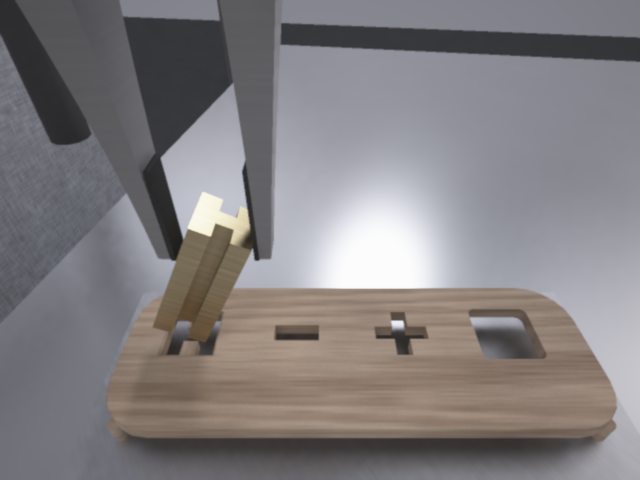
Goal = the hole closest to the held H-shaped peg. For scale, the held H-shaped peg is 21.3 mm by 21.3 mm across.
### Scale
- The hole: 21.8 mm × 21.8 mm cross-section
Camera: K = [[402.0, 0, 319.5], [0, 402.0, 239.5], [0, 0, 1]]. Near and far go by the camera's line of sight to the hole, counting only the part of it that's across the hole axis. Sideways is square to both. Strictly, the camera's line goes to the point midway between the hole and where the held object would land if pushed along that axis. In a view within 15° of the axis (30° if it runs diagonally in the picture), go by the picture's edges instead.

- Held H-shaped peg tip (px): (186, 314)
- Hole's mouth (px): (192, 332)
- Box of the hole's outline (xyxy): [159, 313, 221, 354]
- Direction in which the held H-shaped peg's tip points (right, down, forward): [-0.44, 0.70, 0.56]
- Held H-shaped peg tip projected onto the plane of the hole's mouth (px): (192, 332)
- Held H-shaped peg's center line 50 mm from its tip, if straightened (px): (154, 218)

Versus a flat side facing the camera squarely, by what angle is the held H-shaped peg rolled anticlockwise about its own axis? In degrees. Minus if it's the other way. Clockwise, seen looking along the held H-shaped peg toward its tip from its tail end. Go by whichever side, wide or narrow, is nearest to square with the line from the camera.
4

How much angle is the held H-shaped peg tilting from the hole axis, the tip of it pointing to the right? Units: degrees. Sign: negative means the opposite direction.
-24

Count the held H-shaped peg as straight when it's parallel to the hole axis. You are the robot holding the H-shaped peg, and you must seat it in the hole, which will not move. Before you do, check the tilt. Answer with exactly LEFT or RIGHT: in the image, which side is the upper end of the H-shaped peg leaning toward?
RIGHT
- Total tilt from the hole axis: 26°
